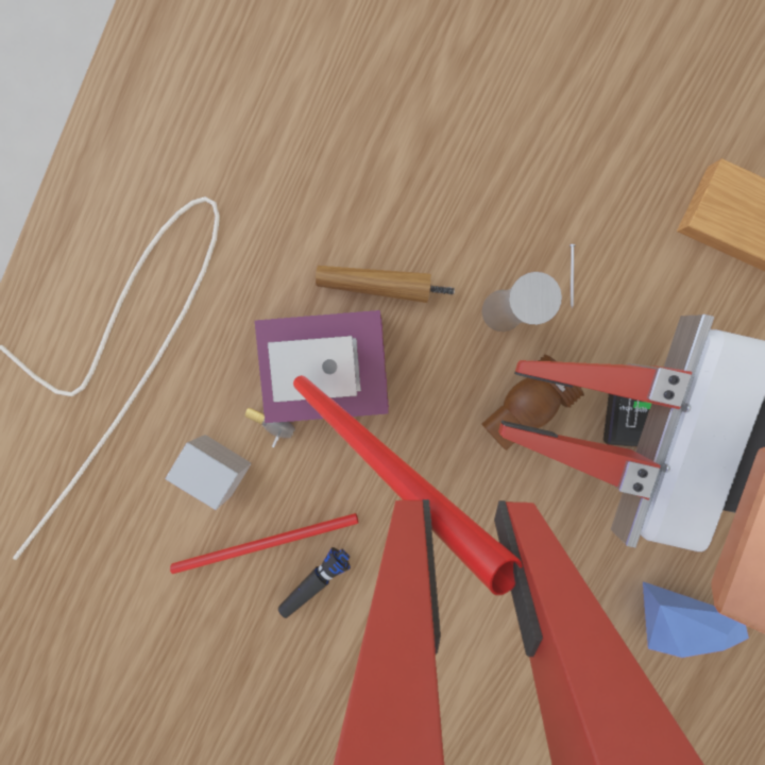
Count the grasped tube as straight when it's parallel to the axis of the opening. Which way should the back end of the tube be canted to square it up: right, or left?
It should be canted left.
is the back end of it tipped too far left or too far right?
right
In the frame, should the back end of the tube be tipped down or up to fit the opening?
up
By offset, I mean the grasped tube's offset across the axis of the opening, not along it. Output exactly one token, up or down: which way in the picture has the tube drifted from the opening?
down
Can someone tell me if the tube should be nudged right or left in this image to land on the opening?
It should be nudged right.
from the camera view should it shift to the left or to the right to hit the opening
to the right
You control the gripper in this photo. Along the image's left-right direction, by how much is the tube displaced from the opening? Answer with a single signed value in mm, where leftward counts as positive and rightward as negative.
+10.7 mm
